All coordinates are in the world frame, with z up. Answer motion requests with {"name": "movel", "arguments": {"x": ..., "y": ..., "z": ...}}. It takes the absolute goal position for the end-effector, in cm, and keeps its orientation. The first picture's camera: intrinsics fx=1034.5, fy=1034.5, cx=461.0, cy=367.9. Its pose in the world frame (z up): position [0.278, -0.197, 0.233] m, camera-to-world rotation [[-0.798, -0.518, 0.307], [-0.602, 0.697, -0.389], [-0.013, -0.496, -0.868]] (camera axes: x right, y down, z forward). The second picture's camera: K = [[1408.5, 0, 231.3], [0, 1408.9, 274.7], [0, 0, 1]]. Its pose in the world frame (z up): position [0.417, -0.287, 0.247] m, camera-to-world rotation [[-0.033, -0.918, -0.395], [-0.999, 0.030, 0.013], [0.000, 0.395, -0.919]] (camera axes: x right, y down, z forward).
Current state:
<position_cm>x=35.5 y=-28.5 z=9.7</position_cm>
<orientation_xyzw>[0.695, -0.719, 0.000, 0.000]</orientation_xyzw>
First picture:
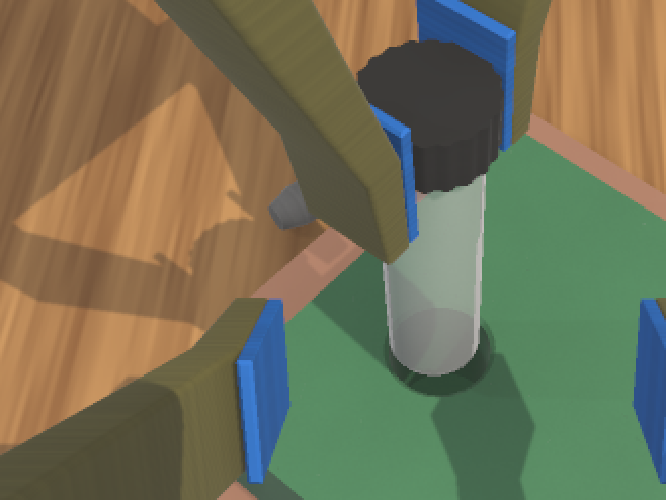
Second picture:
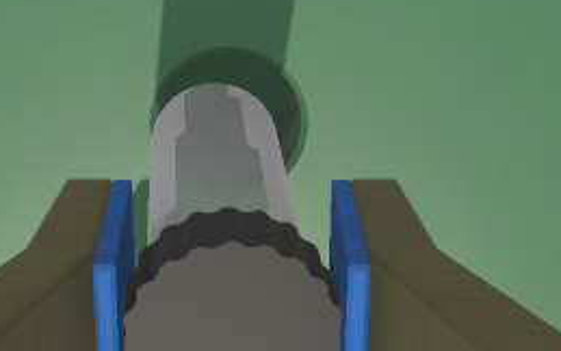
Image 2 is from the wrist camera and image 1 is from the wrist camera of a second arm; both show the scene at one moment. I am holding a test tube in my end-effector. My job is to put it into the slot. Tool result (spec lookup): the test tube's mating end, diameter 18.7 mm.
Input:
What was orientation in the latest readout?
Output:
[0.695, -0.719, 0.000, 0.000]
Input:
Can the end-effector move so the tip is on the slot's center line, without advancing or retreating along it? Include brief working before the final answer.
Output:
Now at x=35.5 y=-28.5 z=9.7
Move by x=0.1 y=-0.2 z=0.0
x: 35.5 + 0.1 = 35.6
y: -28.5 - 0.2 = -28.7
z: 9.7 + 0.0 = 9.7
Final answer: {"name": "movel", "arguments": {"x": 35.6, "y": -28.7, "z": 9.7}}
